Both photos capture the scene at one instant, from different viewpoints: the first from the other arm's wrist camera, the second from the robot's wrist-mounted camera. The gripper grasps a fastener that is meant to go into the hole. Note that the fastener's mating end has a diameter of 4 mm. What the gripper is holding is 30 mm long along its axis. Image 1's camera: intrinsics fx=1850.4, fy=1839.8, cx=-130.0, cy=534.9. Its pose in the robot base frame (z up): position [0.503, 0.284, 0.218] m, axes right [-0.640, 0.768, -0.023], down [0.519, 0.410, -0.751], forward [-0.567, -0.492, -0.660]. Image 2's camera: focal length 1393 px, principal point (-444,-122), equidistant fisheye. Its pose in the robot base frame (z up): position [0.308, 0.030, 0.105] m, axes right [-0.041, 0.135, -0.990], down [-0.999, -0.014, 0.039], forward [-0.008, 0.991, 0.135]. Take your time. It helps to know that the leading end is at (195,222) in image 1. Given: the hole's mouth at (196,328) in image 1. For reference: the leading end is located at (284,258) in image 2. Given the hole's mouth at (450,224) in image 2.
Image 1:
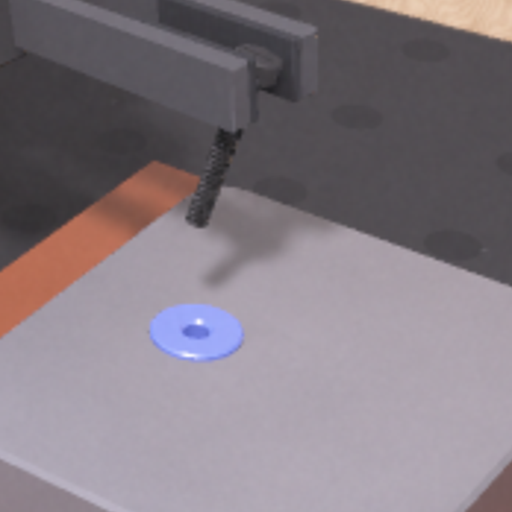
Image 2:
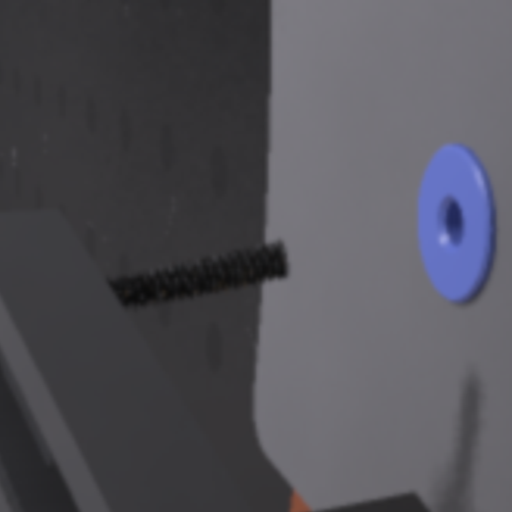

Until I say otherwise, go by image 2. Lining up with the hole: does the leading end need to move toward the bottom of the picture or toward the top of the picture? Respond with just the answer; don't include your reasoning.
up

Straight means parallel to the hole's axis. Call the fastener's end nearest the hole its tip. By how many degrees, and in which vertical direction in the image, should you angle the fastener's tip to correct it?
6.9° down

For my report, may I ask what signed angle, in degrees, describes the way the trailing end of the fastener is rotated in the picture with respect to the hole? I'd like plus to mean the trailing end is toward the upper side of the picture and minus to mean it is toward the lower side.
-6.9°

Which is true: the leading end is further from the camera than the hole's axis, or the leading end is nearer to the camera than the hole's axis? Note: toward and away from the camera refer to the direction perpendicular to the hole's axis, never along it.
nearer

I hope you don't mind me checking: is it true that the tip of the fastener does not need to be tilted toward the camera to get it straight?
Yes
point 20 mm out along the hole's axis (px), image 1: (208,228)
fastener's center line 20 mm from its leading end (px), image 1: (236,114)
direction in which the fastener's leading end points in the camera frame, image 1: [-0.21, 0.75, 0.62]
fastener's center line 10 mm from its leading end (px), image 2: (184,280)
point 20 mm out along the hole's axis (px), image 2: (273,244)
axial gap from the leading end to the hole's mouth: 19.9 mm
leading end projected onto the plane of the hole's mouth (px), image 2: (462,237)
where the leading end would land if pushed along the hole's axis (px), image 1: (185,321)

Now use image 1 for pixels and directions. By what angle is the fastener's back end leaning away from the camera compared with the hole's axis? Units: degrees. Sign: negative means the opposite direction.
+4.6

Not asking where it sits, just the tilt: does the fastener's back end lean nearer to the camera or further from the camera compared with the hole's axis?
further
